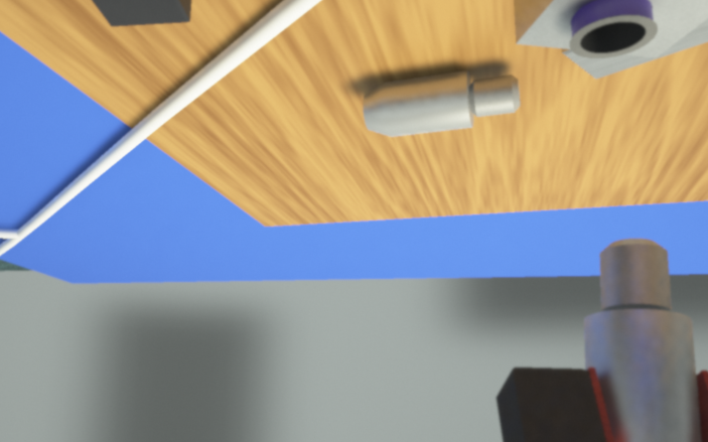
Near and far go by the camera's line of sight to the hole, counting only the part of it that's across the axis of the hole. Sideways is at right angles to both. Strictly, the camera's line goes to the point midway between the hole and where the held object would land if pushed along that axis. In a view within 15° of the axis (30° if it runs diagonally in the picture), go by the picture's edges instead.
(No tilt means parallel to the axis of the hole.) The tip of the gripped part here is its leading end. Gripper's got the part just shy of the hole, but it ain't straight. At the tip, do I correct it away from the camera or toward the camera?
Toward
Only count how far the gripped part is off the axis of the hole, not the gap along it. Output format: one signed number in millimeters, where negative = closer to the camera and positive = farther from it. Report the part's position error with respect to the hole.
-1
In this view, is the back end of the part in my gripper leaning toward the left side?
Yes
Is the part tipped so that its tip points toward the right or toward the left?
Its tip points toward the right.
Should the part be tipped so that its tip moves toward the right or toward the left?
Its tip should move toward the left.
